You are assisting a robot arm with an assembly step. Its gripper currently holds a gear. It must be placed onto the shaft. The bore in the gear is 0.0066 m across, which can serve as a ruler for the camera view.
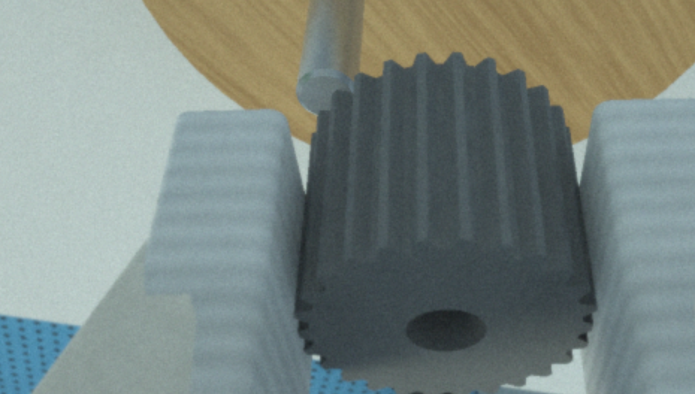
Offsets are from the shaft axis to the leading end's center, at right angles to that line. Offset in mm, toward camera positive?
1 mm
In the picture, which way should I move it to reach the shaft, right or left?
left
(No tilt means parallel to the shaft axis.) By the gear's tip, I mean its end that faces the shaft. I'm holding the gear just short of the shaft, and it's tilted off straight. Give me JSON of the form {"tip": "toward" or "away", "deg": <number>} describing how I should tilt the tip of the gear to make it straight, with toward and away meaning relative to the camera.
{"tip": "away", "deg": 4}
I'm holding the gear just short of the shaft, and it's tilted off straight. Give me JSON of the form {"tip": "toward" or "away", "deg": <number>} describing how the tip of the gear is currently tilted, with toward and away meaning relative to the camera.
{"tip": "toward", "deg": 4}
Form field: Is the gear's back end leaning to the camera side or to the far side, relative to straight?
The back end leans 4° to the far side.
